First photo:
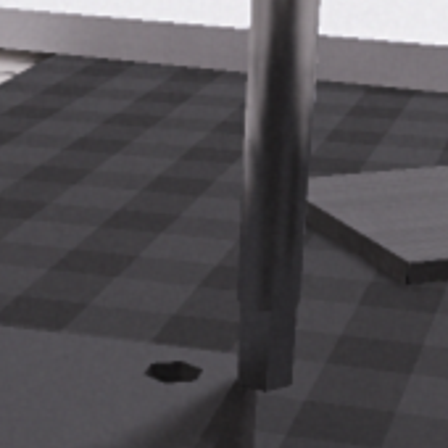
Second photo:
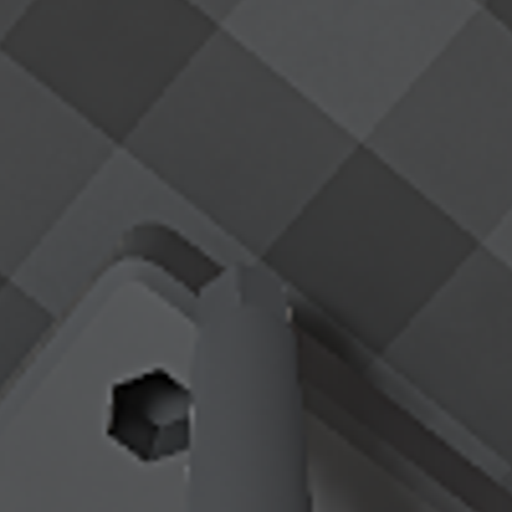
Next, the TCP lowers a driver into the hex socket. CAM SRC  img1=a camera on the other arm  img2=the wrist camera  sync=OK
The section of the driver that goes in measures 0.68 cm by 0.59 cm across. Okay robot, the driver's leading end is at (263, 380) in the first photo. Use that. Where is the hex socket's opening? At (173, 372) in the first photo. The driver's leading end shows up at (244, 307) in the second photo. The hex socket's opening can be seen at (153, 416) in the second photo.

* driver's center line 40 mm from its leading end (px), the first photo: (284, 18)
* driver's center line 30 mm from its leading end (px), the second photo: (248, 471)
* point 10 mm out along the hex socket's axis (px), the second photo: (138, 464)
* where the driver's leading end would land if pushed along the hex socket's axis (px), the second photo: (245, 305)
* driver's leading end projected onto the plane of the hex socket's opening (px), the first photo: (263, 383)

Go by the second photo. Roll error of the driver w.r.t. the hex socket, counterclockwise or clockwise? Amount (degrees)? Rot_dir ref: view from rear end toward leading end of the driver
counterclockwise, 15.0°

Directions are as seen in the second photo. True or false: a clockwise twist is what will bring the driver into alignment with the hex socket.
True

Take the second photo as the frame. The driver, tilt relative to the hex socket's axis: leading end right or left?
left

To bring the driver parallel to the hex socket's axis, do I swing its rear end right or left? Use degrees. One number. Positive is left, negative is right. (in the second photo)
4.6

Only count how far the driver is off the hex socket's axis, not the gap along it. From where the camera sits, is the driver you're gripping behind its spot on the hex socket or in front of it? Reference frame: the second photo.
In front

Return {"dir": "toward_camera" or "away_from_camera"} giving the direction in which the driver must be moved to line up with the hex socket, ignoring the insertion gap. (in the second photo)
{"dir": "away_from_camera"}

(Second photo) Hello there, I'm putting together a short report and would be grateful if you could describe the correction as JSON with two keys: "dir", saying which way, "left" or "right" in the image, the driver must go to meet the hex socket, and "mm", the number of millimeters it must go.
{"dir": "left", "mm": 4.0}

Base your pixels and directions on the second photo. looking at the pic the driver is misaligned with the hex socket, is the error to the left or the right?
to the right

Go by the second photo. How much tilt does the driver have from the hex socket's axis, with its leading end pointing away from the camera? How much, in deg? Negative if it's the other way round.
-1.2

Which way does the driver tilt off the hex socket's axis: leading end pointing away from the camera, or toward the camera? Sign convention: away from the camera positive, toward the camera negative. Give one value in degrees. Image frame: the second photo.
-1.2

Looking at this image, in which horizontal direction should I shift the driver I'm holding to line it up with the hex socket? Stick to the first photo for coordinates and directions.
To the left.
